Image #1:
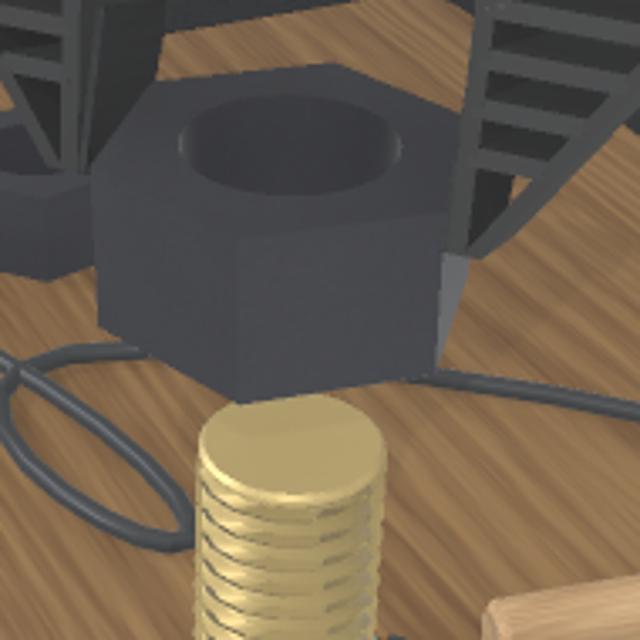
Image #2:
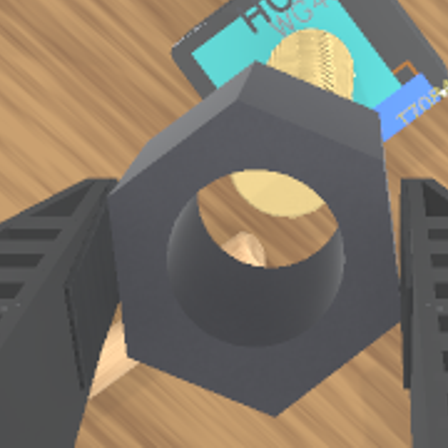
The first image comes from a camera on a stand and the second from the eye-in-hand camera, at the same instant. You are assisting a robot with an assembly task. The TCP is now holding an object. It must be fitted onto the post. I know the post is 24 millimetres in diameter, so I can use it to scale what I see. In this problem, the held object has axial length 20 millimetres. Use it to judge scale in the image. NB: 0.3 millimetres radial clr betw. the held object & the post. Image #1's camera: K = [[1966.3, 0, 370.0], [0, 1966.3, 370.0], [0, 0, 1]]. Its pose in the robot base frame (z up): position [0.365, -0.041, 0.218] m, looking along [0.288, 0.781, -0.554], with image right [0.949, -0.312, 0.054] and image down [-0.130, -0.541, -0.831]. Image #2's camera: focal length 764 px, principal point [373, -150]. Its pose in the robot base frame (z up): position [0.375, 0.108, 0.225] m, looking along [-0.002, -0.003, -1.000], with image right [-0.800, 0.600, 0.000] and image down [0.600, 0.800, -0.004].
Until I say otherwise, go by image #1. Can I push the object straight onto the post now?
No. Move the object 1 mm right and 3 mm away from the camera. Then push it straight on.

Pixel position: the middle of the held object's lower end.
[288, 302]

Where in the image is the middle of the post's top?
[292, 440]

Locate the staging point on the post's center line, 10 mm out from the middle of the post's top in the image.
[295, 372]

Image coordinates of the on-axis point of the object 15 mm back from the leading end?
[289, 186]

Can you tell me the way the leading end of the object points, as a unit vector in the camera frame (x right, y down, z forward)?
[-0.03, 0.84, 0.55]

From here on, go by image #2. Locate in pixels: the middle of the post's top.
[286, 159]

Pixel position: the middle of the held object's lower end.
[272, 193]

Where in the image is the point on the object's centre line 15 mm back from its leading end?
[260, 239]

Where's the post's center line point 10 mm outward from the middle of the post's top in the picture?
[279, 181]

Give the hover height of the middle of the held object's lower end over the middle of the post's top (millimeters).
22

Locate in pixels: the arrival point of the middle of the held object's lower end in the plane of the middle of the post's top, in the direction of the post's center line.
[286, 143]

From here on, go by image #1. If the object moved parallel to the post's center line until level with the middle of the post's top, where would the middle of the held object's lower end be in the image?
[282, 453]

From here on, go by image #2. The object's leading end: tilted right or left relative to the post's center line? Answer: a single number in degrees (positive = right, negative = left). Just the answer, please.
-1
